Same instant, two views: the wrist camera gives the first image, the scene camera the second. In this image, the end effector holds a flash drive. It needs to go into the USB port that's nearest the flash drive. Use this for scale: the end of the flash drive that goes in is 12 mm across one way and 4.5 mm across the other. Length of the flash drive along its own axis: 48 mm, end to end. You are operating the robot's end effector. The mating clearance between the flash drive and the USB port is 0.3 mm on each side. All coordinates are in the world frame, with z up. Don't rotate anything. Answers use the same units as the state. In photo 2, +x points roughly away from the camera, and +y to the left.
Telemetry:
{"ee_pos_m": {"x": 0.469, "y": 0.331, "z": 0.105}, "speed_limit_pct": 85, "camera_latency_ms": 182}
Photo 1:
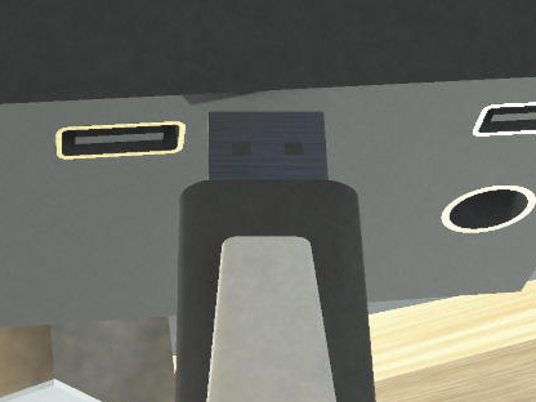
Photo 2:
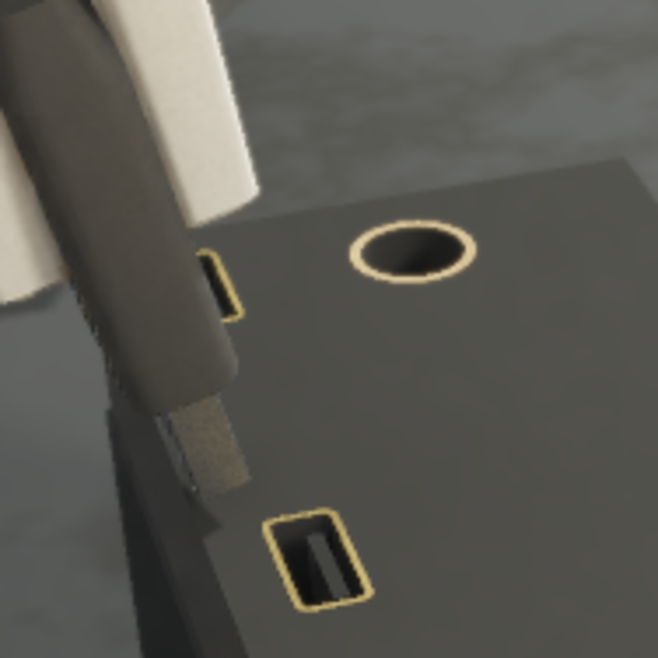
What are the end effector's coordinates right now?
{"x": 0.469, "y": 0.331, "z": 0.105}
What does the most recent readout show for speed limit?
85%
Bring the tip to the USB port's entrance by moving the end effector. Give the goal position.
{"x": 0.457, "y": 0.321, "z": 0.102}
